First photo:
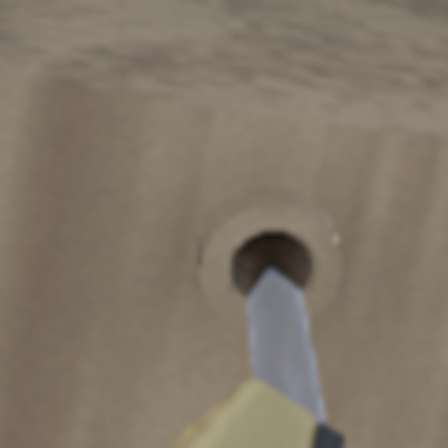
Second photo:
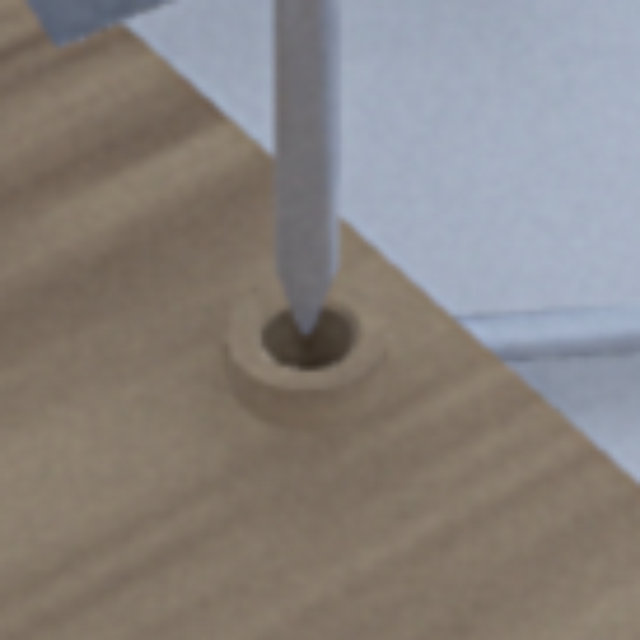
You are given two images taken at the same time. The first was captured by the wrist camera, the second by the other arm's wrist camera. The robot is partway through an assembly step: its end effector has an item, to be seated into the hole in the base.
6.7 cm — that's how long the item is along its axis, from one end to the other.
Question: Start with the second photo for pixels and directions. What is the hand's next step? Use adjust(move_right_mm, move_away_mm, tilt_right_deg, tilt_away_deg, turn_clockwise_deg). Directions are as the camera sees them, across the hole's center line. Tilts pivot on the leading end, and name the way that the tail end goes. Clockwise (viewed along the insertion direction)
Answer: adjust(0.1, 0.0, 0, 0, 0)
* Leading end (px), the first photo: [270, 272]
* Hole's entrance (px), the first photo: [271, 270]
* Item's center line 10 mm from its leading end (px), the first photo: [279, 333]
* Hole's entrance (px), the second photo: [308, 333]
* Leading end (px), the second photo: [305, 331]
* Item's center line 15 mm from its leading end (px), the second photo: [306, 147]
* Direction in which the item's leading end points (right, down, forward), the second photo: [-0.09, 0.74, 0.66]
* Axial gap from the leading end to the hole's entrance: 0.2 mm
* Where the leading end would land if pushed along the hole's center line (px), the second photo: [305, 333]
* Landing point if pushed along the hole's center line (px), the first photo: [270, 272]
